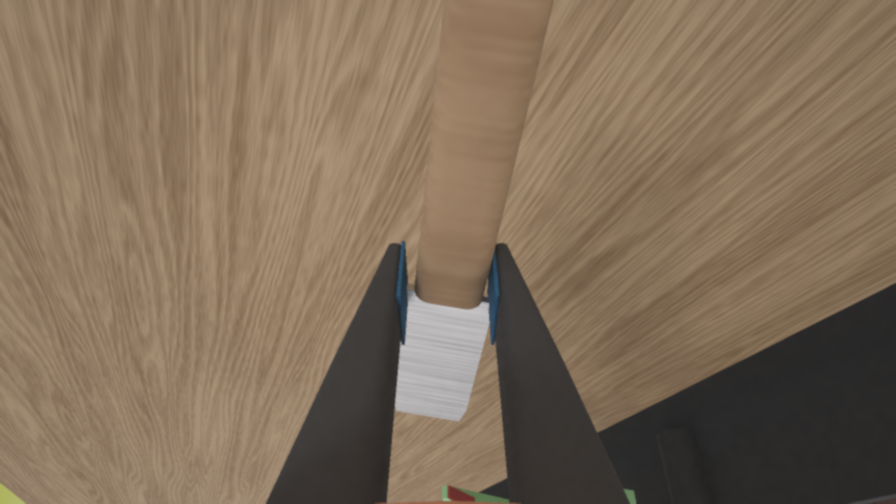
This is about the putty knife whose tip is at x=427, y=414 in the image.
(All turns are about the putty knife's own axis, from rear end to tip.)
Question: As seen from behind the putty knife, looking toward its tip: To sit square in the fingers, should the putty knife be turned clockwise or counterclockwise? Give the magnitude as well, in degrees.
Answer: 7° counterclockwise

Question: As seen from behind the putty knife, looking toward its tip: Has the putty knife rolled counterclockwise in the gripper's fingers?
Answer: No
